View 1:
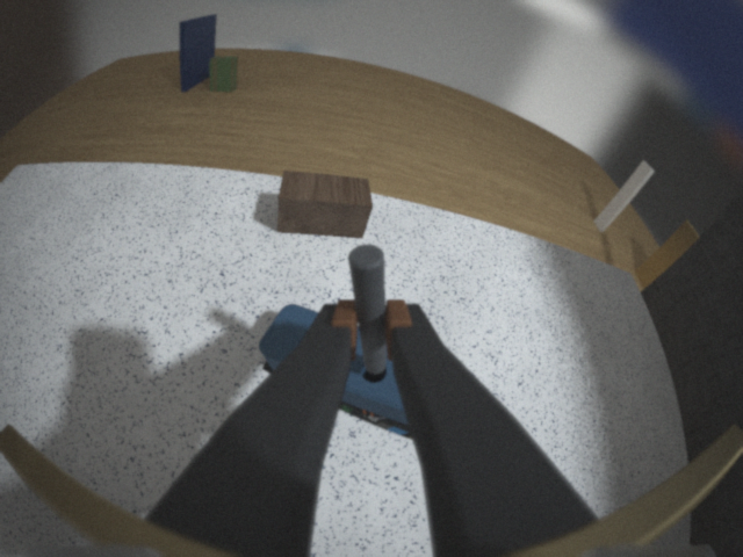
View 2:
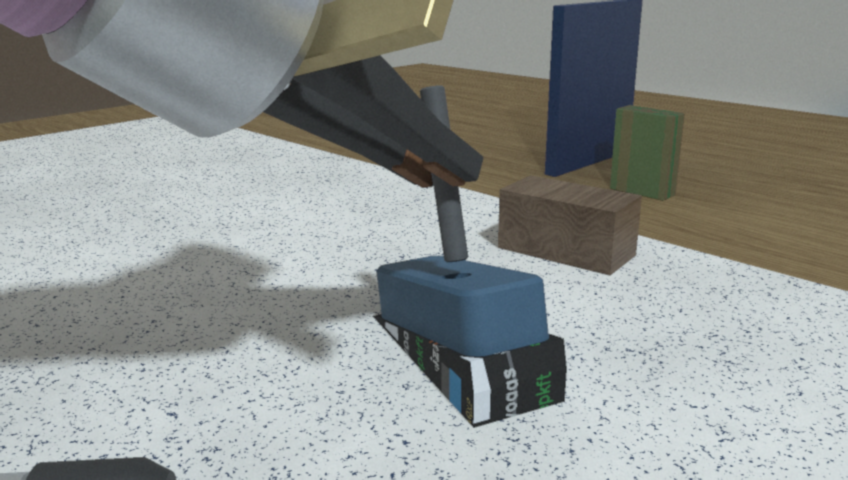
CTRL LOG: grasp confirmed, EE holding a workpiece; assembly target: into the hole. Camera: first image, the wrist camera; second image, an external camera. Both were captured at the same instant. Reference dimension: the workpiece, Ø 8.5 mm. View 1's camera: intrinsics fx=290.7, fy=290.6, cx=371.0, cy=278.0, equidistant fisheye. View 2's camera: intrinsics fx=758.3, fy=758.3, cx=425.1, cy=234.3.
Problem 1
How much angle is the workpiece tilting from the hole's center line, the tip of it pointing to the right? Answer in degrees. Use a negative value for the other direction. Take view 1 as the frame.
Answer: 2.7
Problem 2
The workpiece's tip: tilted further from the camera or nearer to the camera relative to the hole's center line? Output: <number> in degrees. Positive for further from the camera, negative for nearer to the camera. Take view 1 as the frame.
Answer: -0.2
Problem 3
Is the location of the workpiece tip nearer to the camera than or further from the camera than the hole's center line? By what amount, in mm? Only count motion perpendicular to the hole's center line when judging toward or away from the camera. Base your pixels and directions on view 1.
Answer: 0 mm
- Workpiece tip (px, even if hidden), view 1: [375, 364]
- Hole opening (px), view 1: [373, 371]
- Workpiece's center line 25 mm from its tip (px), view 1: [372, 332]
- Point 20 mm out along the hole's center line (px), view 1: [374, 348]
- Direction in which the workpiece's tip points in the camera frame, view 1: [0.05, 0.67, 0.74]
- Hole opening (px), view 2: [456, 275]
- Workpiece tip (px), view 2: [456, 260]
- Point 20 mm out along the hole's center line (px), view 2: [450, 218]
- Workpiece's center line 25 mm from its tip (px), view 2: [446, 188]
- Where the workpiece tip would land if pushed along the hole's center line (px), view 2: [458, 275]
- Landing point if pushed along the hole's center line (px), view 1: [375, 370]
